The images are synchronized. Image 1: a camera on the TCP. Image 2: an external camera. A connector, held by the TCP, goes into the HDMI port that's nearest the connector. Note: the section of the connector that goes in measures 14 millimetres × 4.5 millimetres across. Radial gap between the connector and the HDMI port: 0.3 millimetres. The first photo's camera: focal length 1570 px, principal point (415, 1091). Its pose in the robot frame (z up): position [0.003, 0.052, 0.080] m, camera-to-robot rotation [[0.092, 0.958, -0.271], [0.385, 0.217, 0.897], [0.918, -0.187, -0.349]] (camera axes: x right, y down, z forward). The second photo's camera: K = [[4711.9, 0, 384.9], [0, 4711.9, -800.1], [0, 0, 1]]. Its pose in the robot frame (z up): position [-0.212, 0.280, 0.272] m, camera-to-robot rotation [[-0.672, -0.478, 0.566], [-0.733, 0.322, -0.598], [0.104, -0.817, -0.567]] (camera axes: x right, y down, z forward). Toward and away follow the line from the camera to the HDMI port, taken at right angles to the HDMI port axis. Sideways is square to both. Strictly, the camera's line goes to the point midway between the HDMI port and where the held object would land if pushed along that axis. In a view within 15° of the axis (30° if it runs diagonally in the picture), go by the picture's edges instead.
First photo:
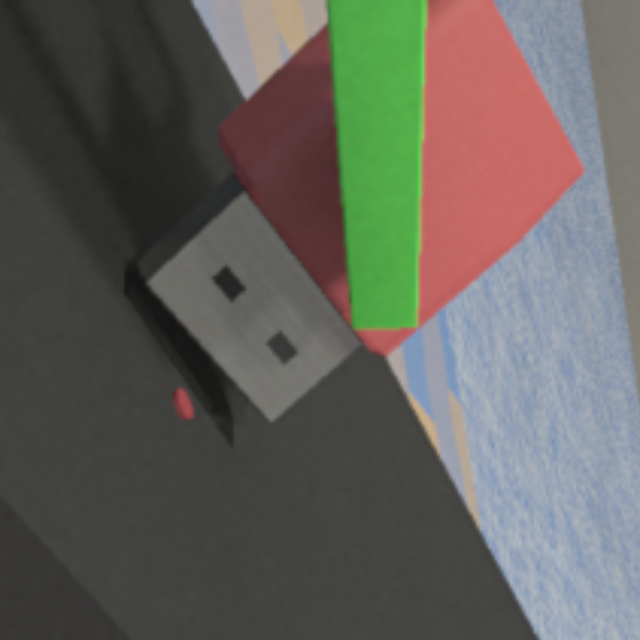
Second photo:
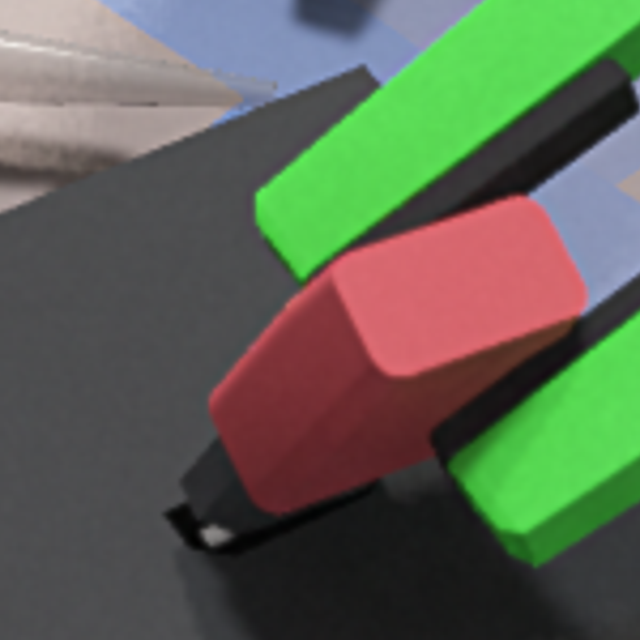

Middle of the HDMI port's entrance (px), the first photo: (182, 349)
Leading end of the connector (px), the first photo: (200, 341)
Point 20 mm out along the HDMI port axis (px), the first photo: (444, 242)
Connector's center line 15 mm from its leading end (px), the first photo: (367, 190)
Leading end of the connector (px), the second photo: (284, 481)
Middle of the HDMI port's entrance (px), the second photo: (282, 496)
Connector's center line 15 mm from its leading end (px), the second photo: (379, 376)
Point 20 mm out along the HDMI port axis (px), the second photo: (312, 278)
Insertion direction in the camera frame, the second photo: [-0.10, 0.82, 0.57]
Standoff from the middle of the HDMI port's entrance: 1.5 mm
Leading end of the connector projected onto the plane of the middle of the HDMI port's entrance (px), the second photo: (282, 497)
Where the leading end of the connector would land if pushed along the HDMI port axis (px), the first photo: (182, 348)

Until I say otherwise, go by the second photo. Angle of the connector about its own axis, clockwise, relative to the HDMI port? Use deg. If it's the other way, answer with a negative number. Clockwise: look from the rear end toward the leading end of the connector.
1

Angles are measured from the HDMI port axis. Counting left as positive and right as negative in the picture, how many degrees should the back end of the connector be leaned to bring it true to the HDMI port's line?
19°

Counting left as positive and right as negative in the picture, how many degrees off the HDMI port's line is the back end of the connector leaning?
-19°

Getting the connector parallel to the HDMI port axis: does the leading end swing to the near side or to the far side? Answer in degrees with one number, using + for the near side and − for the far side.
11

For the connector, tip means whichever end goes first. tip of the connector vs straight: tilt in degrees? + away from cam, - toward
+11°
